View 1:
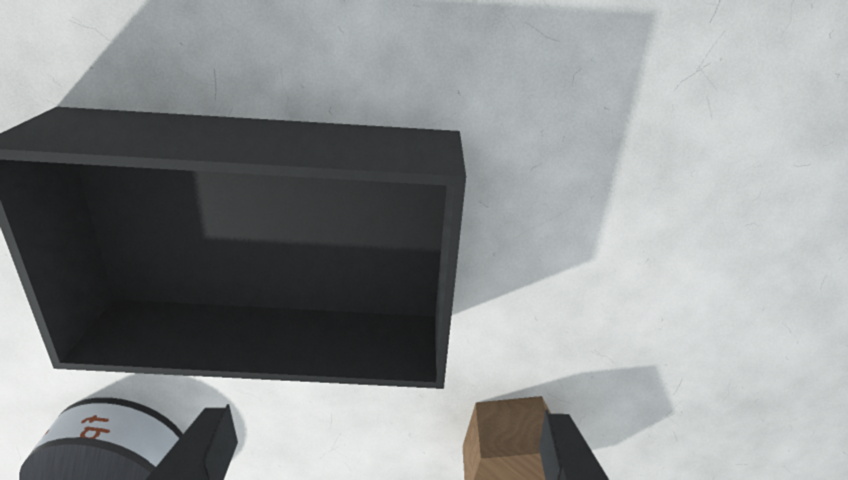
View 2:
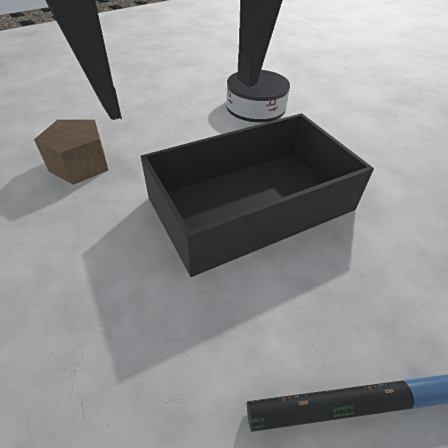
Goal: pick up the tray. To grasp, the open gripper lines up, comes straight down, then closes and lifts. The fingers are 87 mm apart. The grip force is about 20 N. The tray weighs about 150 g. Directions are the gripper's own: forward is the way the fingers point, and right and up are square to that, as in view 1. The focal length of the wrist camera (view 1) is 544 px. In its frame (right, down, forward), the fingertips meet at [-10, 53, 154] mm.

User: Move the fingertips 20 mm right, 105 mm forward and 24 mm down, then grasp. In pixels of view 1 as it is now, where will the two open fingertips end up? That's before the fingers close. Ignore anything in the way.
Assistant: [354, 283] and [539, 286]

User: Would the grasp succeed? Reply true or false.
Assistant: true
